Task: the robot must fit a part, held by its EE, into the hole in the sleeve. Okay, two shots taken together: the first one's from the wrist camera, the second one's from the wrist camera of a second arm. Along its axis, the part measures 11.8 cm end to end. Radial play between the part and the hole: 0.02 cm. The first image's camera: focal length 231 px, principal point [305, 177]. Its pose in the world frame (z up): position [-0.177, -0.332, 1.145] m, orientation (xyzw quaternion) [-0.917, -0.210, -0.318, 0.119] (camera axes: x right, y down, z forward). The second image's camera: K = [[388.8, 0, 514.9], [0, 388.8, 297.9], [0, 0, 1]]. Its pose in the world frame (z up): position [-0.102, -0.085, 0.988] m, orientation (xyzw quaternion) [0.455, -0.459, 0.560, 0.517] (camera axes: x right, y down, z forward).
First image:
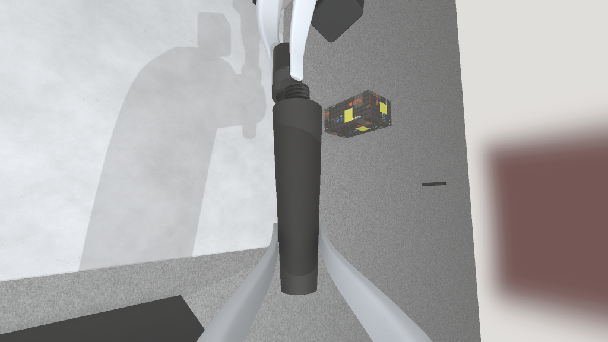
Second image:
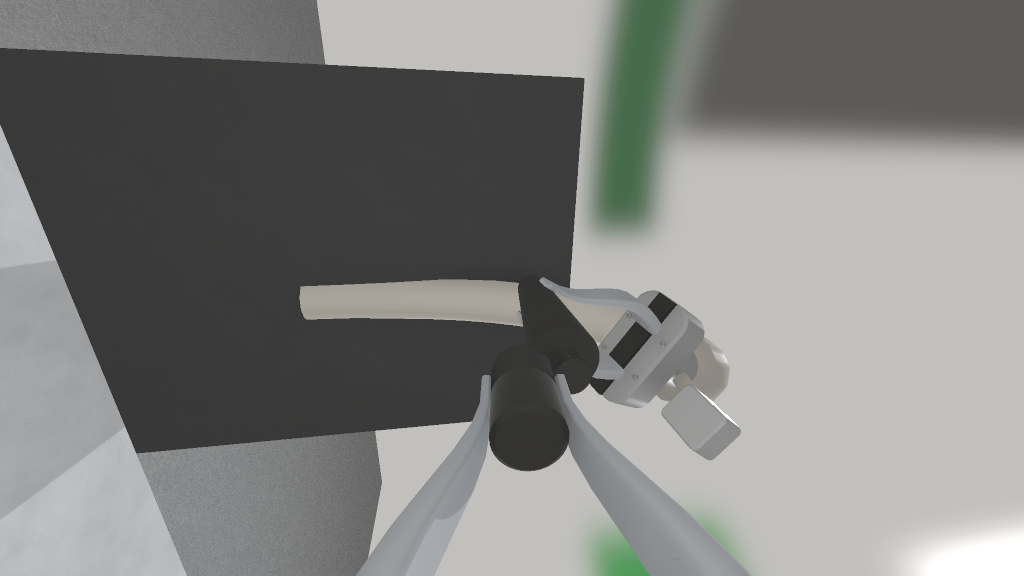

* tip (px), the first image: [297, 89]
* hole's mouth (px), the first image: [287, 97]
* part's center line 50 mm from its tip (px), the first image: [297, 165]
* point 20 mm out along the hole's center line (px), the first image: [287, 122]
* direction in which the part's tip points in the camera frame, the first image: [-0.02, -0.98, 0.19]
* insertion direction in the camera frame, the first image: [-0.02, -0.97, 0.25]
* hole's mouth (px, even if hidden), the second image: [521, 372]
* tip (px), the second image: [572, 378]
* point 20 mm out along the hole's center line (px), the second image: [518, 349]
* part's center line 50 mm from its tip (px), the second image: [549, 328]
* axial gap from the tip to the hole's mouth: 7.2 mm
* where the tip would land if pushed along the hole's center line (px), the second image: [576, 387]
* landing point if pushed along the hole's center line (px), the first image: [297, 79]

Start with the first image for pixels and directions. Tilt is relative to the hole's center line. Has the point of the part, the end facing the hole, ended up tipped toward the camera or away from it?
Toward the camera

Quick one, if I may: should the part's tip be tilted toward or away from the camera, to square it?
Away

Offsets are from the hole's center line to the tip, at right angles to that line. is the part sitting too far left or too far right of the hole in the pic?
too far right

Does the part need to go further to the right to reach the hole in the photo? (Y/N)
N

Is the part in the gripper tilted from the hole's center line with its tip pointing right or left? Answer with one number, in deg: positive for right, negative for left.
0

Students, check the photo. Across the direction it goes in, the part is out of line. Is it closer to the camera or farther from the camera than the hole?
Closer

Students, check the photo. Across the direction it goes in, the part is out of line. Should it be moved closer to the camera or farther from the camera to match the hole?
Farther

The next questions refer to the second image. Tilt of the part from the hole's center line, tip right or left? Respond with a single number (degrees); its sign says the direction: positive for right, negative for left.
2
